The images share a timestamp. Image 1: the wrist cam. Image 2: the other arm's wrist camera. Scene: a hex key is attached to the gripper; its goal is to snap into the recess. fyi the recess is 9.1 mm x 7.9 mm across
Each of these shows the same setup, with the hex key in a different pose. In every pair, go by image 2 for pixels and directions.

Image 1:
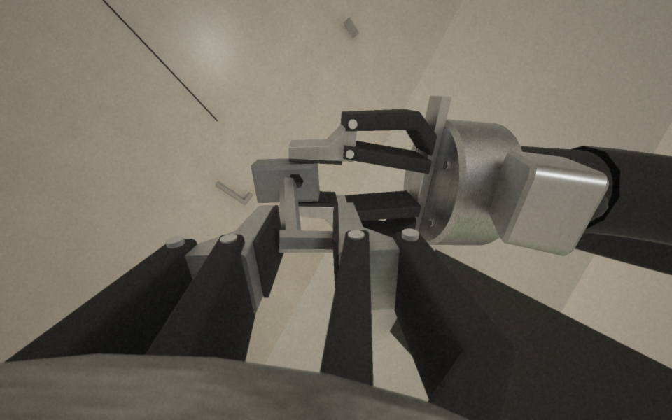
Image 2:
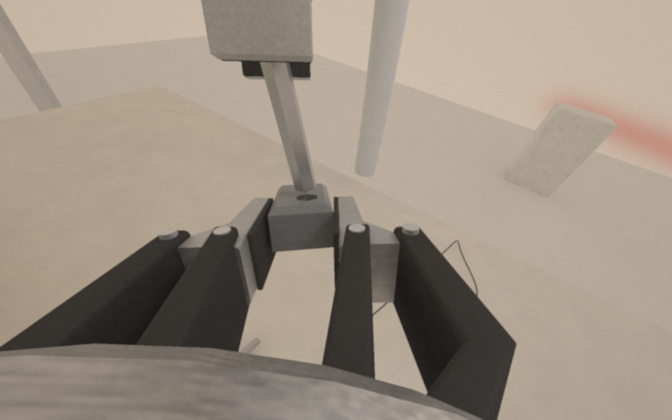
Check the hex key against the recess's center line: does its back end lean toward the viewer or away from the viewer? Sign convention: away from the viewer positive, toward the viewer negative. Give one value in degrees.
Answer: -10
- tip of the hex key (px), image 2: (306, 187)

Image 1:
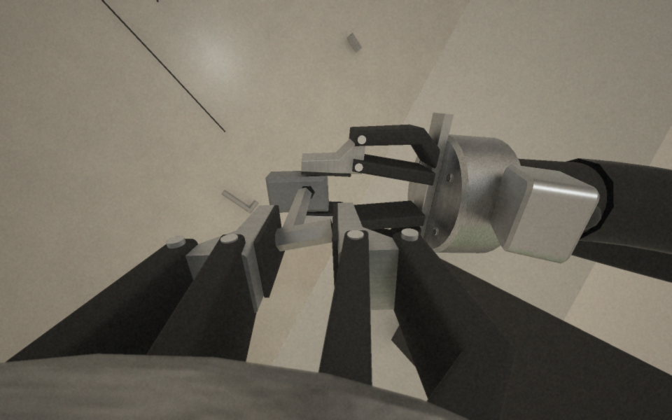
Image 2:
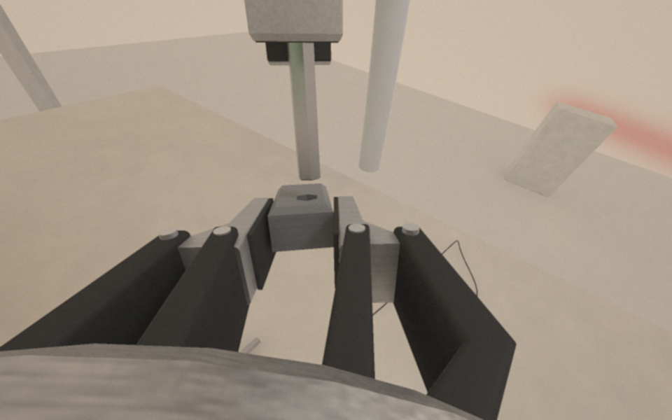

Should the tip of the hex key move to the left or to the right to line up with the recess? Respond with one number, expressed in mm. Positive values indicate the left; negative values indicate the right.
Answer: +1.4

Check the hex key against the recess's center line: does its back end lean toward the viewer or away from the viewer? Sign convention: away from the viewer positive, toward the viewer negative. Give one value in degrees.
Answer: 0
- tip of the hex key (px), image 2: (309, 178)
